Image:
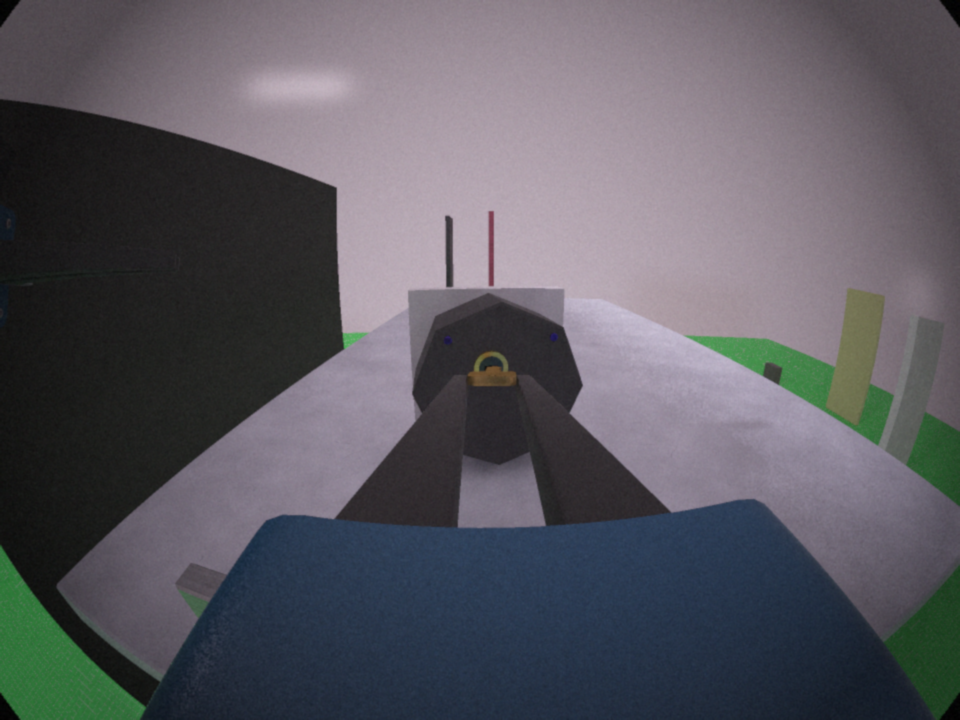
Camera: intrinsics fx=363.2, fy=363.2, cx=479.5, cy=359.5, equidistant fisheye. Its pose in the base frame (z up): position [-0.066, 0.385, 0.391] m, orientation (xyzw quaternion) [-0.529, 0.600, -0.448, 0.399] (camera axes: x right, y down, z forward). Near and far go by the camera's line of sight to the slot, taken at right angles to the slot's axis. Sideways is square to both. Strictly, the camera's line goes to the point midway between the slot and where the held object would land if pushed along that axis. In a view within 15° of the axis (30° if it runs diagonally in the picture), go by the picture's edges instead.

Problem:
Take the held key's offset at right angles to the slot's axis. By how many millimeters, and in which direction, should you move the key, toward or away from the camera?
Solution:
2.5 mm away from the camera
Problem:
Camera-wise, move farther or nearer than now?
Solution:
Farther
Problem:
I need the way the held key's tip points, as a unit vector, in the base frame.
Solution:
[0.96, -0.19, -0.21]
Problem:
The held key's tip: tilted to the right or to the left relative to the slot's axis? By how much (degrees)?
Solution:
right, 4 degrees
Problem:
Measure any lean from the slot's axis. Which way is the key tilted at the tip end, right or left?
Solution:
Right
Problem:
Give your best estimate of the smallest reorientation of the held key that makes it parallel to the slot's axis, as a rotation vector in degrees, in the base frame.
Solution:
[0, -12, 11]
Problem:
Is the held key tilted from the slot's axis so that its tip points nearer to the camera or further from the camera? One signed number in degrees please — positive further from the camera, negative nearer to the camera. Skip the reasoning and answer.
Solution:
16
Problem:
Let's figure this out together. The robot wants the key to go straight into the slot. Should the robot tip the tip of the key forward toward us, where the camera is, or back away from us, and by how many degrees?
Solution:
Forward toward us, 16 degrees.
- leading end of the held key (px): (494, 369)
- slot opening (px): (491, 368)
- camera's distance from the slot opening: 18.8 cm
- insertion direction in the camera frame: [-0.12, -0.28, 0.95]
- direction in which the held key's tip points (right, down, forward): [0.07, -0.07, 0.99]
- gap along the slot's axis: 10.7 mm
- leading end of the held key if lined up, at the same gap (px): (494, 374)
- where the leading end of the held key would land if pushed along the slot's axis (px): (491, 362)
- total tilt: 16 degrees
